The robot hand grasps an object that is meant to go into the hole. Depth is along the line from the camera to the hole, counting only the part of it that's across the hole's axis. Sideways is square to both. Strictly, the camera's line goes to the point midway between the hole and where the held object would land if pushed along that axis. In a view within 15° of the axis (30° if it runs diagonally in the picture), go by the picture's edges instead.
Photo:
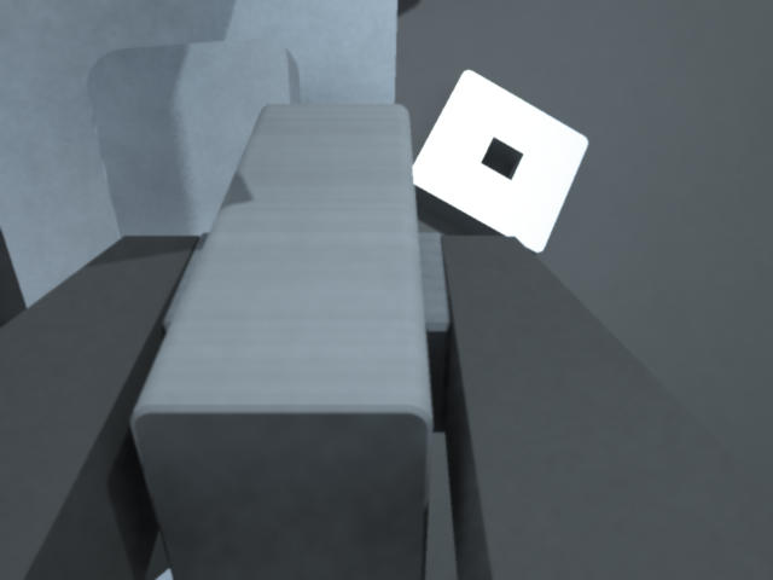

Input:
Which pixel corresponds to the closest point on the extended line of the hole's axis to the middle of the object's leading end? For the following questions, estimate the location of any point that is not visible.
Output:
(215, 185)

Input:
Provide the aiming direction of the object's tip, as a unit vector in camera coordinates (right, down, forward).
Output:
[0.00, -0.55, 0.83]

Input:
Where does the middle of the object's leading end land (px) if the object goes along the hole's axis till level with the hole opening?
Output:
(326, 177)

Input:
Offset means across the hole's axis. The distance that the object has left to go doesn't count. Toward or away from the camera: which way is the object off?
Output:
Away from the camera

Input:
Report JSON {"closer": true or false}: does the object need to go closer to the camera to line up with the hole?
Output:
{"closer": true}

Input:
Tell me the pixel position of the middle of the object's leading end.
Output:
(338, 194)

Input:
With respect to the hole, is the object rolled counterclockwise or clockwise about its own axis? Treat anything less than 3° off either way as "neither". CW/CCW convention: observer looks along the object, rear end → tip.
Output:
neither

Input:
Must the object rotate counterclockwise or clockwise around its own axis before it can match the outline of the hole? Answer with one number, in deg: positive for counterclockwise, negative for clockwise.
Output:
-1

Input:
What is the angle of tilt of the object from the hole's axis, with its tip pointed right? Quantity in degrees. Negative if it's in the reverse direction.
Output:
19

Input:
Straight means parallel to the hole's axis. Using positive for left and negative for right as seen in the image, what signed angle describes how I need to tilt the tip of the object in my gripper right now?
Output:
19°

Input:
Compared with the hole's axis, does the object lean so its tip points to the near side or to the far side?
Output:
far side

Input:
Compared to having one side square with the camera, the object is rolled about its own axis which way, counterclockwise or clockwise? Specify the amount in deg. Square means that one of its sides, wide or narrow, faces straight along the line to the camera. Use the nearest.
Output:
9° counterclockwise

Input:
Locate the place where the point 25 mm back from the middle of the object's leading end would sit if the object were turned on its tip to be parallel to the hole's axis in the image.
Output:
(411, 300)

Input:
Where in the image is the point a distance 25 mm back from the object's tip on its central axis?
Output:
(323, 306)

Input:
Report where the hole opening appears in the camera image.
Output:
(208, 167)
